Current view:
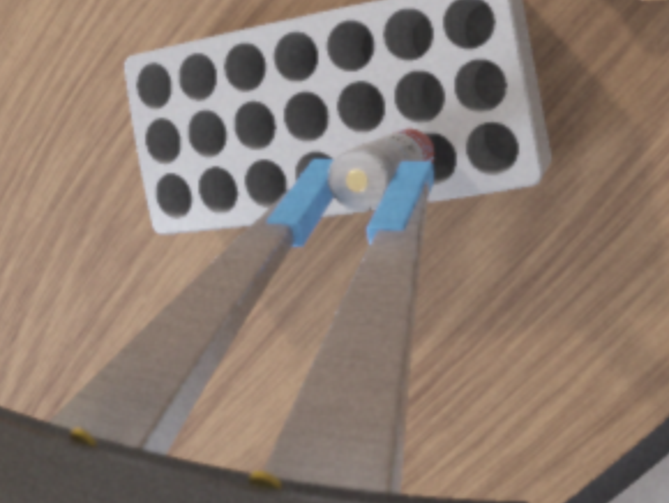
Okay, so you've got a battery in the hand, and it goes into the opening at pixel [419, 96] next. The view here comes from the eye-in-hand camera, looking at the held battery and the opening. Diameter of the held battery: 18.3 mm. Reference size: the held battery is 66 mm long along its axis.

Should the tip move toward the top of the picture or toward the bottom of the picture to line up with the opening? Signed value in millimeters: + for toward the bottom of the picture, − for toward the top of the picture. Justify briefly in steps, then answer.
Tip at (410, 152), opening at (419, 96)
Gap along the axis ≈ 9.6 mm
Pushed straight in, it lands at (417, 149)
Its miss has a component of 49.7 px toward the bottom of the picture
Scale that way ≈ 2.62 px/mm
Offset = 49.7 / 2.62 = 19.0 mm
Answer: -19.0
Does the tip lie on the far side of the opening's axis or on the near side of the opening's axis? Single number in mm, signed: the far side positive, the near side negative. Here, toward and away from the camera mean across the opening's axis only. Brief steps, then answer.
Tip at (410, 152), opening at (419, 96)
Gap along the axis ≈ 9.6 mm
Pushed straight in, it lands at (417, 149)
Its miss has a component of 18.9 px to the far side
Scale that way ≈ 2.5 px/mm
Offset = 18.9 / 2.5 = 7.6 mm
Answer: 7.6
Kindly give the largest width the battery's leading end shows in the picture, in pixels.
49
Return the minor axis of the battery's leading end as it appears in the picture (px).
47
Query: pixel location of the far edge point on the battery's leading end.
(388, 159)
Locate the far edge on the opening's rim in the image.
(395, 104)
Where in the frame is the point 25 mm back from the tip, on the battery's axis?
(393, 161)
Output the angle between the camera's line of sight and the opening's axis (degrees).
15
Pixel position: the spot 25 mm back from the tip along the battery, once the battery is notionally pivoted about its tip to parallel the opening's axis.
(390, 161)
